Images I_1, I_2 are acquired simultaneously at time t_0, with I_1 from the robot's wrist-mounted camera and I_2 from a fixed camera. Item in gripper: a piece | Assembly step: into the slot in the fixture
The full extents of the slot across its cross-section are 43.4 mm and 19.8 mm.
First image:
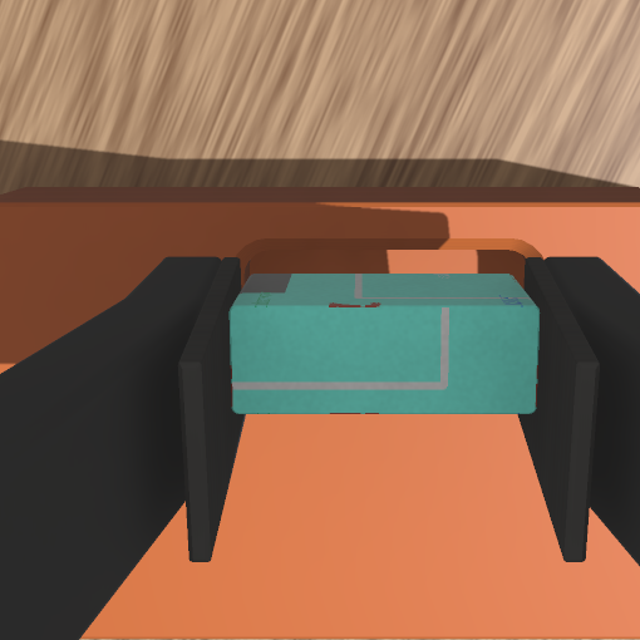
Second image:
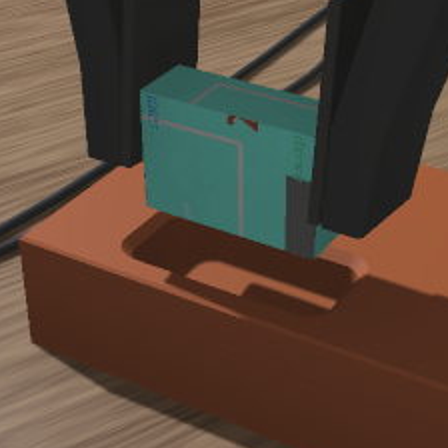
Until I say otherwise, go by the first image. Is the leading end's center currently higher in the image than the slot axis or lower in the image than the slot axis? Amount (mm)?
higher, 1.6 mm
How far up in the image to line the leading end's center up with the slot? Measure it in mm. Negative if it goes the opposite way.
-1.6
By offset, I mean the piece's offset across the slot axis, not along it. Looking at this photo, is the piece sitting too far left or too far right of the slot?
It's sitting too far left.
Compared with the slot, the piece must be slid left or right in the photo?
Right
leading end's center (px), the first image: (381, 320)
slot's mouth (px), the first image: (388, 317)
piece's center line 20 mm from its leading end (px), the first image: (383, 352)
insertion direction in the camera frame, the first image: [0.00, -0.22, 0.97]
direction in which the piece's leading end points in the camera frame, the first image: [0.00, -0.22, 0.98]
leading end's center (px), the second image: (244, 216)
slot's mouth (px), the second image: (242, 255)
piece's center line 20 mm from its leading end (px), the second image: (244, 122)
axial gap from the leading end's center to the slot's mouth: 10.4 mm
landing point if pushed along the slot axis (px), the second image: (244, 261)
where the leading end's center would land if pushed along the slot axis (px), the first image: (380, 306)
